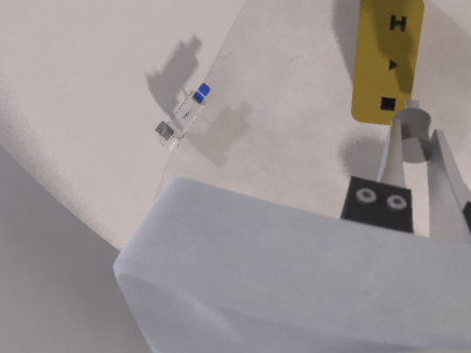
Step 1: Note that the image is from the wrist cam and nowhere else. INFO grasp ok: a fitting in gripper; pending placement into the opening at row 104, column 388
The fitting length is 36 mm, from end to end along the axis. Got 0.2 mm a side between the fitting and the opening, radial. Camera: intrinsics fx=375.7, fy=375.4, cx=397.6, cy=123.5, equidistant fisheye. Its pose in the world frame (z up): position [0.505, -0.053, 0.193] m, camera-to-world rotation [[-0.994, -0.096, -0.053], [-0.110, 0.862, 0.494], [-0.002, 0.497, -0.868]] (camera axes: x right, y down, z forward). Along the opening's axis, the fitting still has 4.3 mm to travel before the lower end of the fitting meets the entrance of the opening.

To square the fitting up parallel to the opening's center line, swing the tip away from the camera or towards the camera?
Away

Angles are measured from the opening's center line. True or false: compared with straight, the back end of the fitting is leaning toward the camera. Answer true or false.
false

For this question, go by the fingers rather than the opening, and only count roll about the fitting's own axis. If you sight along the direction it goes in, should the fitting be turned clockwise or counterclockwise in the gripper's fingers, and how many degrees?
Clockwise, 9 degrees

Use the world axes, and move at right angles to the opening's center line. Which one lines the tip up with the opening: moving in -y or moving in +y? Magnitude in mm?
+y, 3.1 mm

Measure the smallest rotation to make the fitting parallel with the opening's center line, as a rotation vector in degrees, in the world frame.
[5, 1, 0]

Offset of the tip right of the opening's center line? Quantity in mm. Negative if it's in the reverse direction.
11.9

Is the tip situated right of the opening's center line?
Yes

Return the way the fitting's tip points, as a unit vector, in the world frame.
[0.01, -0.09, -1.00]

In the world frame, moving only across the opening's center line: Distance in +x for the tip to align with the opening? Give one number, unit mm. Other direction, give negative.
11.6

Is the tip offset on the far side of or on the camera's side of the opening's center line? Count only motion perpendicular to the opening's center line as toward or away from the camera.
Camera's side

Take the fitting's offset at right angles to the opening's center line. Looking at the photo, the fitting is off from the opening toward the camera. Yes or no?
Yes

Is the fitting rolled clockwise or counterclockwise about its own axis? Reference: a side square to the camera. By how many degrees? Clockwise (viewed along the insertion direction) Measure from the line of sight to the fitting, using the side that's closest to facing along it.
Clockwise, 11°

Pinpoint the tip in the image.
(411, 104)

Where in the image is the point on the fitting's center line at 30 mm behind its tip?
(413, 142)

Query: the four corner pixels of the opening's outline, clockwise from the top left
(382, 97), (395, 98), (393, 110), (380, 109)

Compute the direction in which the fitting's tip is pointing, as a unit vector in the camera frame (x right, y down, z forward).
[0.00, -0.58, 0.82]

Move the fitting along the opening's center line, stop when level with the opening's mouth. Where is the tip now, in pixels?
(411, 100)

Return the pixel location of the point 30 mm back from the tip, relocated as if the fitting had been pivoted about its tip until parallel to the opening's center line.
(413, 136)
